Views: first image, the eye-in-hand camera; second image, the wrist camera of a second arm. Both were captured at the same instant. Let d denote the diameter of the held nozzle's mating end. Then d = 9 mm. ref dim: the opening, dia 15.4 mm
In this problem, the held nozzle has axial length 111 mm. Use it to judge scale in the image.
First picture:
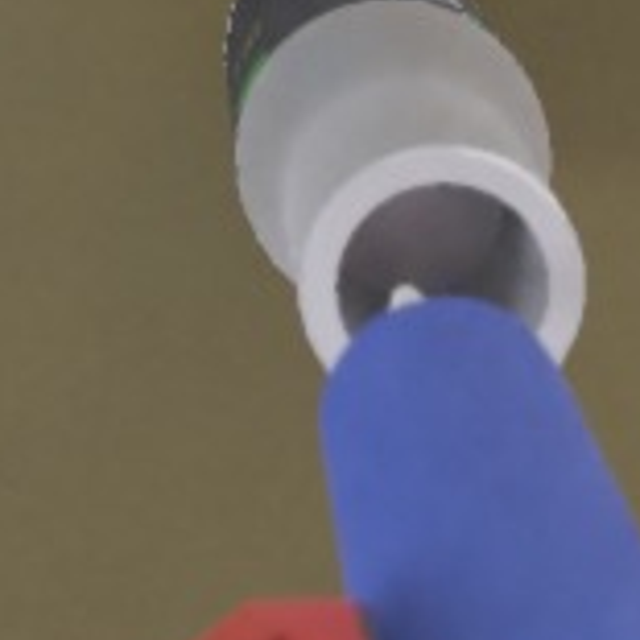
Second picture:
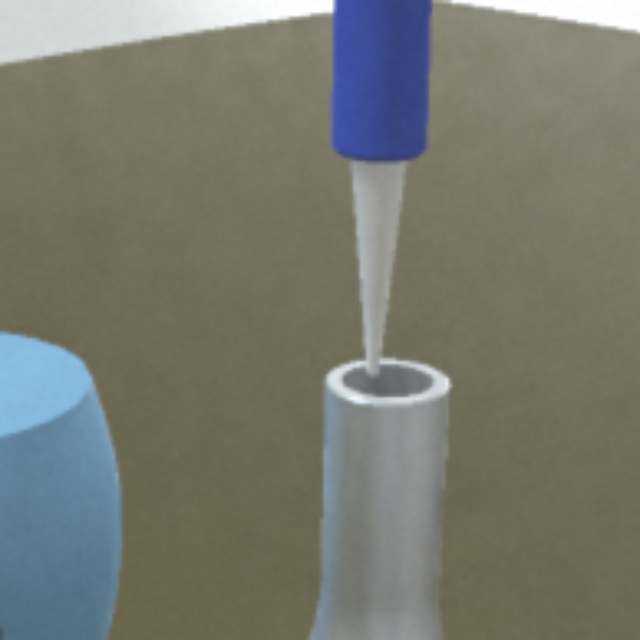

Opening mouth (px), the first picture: (442, 288)
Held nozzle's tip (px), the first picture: (405, 298)
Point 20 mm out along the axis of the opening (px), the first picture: (464, 344)
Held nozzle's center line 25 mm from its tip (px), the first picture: (429, 372)
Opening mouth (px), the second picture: (387, 380)
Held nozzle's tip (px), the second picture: (372, 373)
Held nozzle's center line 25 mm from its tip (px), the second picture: (377, 227)
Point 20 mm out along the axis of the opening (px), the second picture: (391, 264)
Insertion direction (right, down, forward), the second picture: [0.00, 0.93, 0.36]
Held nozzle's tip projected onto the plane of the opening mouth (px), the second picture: (372, 382)
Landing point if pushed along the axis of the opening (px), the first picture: (404, 294)
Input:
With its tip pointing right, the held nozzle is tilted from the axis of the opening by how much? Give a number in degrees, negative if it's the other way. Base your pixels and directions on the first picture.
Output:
0
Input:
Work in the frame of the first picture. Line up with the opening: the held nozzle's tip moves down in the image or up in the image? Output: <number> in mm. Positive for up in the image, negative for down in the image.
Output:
0.4
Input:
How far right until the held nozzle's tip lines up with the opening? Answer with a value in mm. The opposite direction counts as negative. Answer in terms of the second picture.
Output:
2.5
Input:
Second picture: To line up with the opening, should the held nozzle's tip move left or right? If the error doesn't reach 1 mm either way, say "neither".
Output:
Right
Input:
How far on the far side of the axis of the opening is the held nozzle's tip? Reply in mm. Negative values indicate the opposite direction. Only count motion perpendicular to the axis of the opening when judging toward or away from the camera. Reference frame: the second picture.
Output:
-1.2
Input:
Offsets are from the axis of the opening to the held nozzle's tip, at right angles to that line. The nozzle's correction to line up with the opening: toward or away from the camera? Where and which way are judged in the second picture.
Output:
Away
